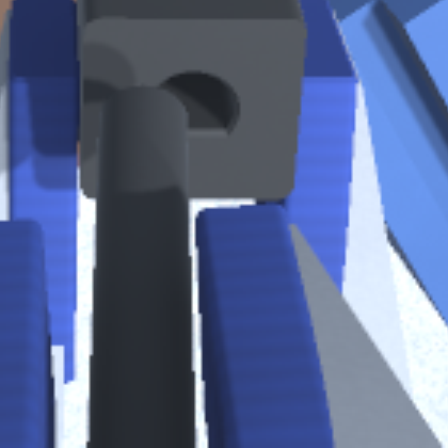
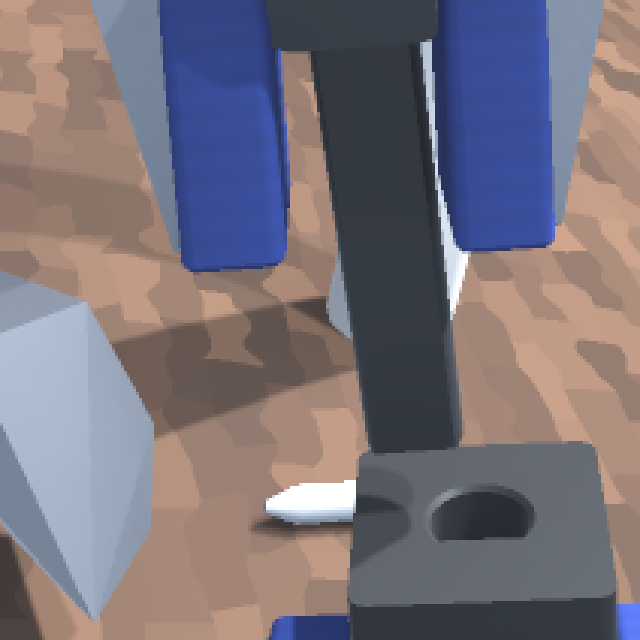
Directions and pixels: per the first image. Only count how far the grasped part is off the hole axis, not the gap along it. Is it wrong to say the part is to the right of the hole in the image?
Yes

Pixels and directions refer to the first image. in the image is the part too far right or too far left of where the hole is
too far left

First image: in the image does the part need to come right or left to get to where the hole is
right

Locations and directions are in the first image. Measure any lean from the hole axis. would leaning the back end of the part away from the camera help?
no

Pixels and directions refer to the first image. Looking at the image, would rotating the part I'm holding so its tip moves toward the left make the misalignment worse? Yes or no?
No

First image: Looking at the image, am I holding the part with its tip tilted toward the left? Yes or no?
No

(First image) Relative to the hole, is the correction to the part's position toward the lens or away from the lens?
Away from the lens

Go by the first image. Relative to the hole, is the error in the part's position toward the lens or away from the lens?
Toward the lens

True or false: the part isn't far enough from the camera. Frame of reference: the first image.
True
